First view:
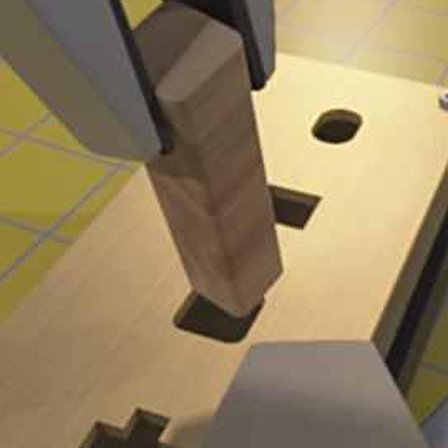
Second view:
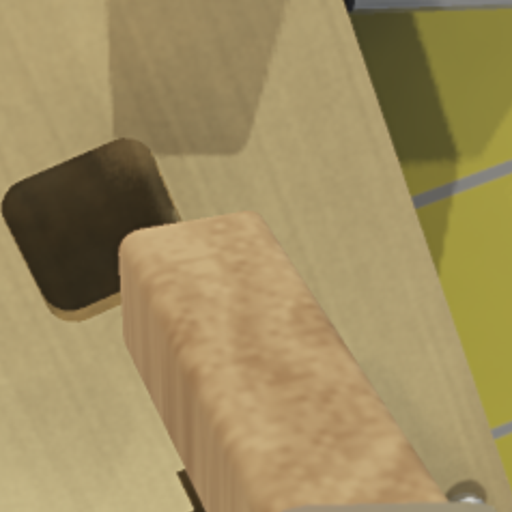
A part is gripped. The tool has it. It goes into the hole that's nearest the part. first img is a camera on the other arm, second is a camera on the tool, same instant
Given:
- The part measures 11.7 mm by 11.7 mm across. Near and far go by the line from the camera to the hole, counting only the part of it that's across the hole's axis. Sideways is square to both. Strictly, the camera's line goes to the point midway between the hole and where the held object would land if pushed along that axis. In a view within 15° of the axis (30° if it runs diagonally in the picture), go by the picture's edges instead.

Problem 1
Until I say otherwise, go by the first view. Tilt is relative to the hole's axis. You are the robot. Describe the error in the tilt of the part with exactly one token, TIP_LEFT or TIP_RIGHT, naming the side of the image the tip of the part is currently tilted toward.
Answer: TIP_RIGHT

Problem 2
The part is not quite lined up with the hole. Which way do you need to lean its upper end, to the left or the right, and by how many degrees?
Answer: To the right, 7°

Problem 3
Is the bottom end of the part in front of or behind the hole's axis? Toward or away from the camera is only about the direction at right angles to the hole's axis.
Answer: in front

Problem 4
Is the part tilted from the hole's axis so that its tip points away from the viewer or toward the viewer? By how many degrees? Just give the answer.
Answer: away, 16 degrees

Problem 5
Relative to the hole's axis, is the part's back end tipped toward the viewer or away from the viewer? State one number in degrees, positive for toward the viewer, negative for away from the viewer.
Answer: 16

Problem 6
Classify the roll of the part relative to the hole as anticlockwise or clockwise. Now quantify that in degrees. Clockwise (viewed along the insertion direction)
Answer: clockwise, 17 degrees

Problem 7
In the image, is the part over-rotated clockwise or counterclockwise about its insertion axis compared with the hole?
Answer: clockwise

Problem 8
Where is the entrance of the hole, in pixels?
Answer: (219, 310)

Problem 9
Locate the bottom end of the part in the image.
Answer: (237, 277)

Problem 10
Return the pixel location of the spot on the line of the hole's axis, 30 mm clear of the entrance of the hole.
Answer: (209, 165)

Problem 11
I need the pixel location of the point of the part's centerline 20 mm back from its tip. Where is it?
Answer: (216, 203)

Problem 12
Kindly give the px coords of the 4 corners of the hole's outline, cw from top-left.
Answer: (201, 276), (270, 295), (239, 347), (166, 326)

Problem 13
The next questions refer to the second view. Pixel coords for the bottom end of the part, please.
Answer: (192, 279)

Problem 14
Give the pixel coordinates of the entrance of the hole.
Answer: (99, 232)

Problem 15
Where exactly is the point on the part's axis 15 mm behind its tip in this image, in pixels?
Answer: (258, 397)

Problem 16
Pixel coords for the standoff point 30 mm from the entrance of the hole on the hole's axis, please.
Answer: (166, 366)

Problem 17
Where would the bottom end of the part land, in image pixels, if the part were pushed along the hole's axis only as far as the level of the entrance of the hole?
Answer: (164, 234)

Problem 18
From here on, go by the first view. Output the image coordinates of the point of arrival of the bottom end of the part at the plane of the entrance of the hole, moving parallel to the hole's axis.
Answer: (239, 328)
